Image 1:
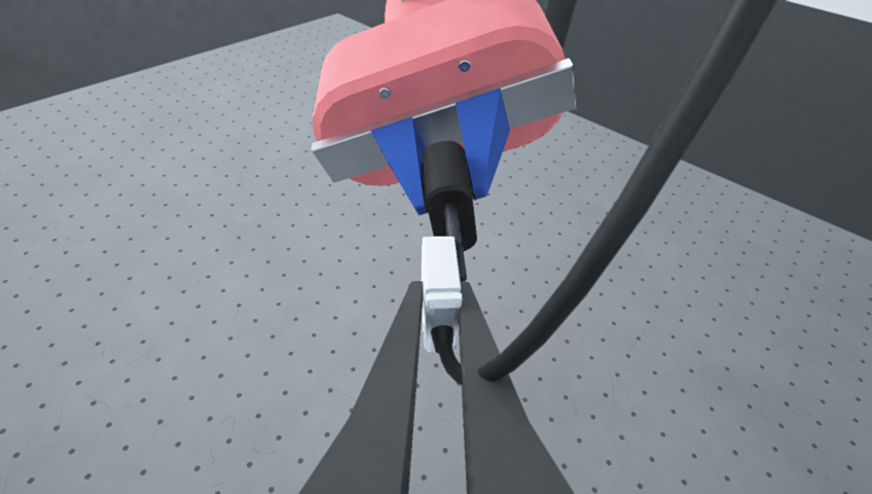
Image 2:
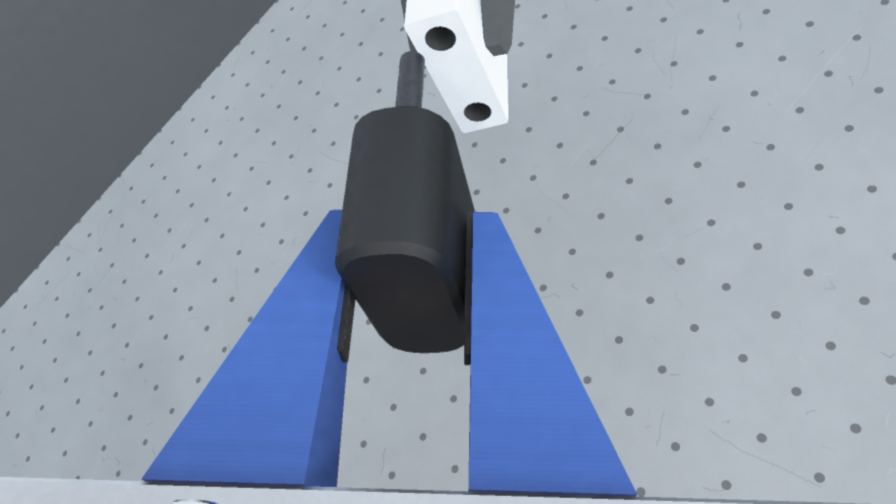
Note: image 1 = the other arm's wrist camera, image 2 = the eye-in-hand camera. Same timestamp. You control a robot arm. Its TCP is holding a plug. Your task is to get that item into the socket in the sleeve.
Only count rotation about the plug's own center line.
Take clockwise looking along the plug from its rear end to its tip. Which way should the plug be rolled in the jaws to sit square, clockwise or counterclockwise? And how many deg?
clockwise, 10°
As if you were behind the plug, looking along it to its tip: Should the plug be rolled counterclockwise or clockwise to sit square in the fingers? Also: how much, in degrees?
clockwise, 10°
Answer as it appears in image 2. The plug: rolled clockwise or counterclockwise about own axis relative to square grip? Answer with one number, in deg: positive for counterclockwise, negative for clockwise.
10
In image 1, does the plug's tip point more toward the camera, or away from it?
toward
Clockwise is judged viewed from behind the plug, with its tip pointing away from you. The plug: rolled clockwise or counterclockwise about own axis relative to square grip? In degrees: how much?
counterclockwise, 10°
